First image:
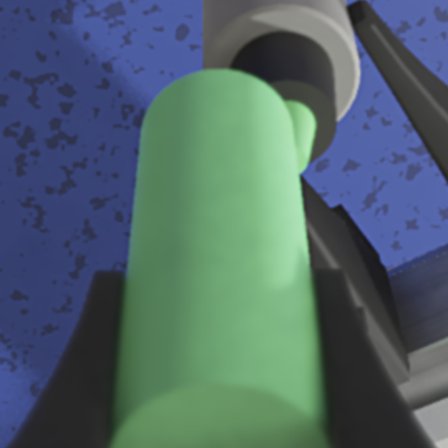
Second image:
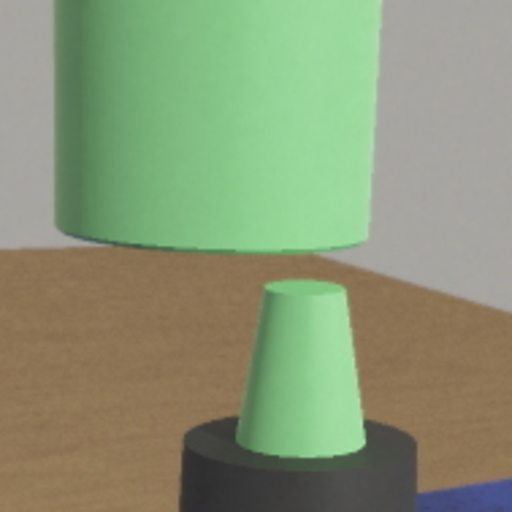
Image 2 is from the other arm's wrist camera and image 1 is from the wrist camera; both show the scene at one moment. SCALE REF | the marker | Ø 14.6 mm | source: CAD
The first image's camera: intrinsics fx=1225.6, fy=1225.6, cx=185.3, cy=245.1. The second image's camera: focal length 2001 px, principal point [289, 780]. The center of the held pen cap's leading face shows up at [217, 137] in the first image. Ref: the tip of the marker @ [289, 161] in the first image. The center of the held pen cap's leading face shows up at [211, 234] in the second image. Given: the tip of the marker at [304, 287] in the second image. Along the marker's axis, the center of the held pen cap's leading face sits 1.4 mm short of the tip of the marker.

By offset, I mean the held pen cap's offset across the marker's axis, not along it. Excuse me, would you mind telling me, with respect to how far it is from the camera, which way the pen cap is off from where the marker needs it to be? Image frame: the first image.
Too near the camera

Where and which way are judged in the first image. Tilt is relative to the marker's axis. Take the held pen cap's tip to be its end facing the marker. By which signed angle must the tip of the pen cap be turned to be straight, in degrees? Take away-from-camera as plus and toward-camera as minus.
-2.1°

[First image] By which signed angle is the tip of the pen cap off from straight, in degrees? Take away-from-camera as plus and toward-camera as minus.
+2.1°
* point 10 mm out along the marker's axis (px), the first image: [294, 206]
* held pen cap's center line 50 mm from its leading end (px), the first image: [219, 417]
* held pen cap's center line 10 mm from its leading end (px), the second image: [216, 49]
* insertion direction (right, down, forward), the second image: [-0.03, 0.91, 0.40]
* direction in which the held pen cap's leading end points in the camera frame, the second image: [-0.04, 0.93, 0.37]
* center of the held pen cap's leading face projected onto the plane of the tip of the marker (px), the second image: [211, 259]
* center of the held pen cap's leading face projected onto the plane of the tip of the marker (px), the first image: [217, 131]

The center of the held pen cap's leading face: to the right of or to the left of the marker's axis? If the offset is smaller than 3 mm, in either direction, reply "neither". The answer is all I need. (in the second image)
left

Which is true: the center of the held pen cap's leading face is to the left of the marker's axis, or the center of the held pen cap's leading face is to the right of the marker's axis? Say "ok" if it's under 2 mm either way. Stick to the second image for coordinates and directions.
left
